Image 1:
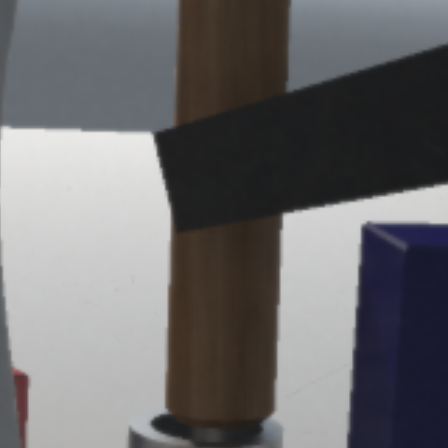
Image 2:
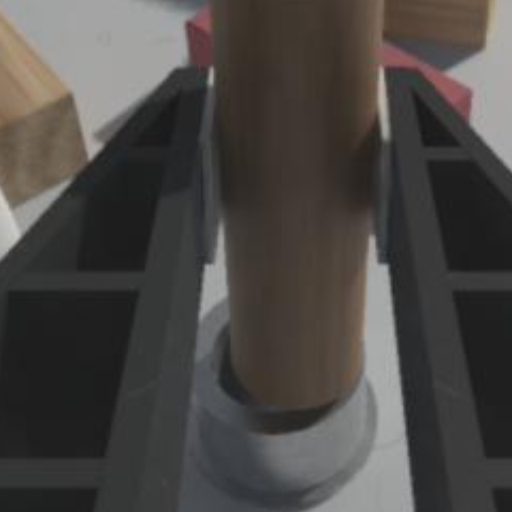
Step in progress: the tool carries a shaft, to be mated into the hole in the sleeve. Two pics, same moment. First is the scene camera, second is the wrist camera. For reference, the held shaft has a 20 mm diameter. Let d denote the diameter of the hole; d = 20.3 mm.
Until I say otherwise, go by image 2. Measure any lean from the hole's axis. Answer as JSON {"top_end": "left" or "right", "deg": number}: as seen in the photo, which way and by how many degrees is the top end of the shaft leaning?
{"top_end": "right", "deg": 2.4}

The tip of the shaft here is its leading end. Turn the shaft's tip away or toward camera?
away

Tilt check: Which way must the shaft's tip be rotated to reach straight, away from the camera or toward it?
The tip must be rotated 1.7° away from the camera.

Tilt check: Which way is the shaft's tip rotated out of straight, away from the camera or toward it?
The tip is rotated 1.7° toward the camera.

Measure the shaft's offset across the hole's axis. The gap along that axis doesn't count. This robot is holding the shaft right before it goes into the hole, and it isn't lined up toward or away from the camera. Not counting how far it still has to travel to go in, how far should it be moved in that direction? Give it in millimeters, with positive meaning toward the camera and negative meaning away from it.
-1.8 mm

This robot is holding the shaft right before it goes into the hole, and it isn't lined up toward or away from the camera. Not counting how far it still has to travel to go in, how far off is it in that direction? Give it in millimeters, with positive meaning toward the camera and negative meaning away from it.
+1.8 mm

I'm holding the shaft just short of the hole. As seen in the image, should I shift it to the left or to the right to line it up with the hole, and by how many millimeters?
To the left, 3.1 mm

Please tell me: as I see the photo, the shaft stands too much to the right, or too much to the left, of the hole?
Too much to the right

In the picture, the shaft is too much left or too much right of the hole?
Too much right
